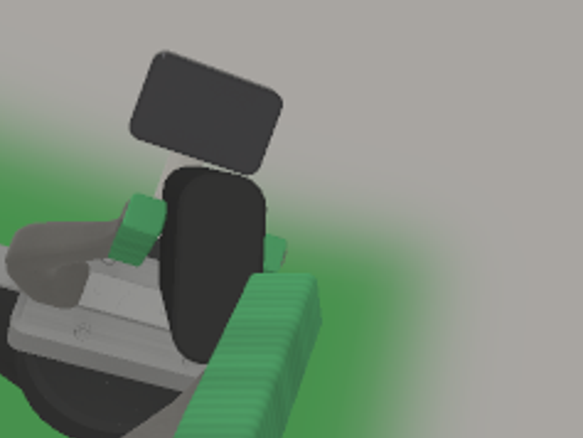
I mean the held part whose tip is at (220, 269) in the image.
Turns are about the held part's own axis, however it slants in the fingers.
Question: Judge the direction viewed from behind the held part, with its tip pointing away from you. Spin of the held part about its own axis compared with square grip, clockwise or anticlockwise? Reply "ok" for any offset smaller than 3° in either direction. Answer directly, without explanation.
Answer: Clockwise

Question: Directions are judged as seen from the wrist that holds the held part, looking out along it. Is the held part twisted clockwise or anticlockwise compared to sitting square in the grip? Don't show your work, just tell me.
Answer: Clockwise

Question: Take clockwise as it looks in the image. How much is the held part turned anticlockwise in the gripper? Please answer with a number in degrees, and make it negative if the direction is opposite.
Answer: 16
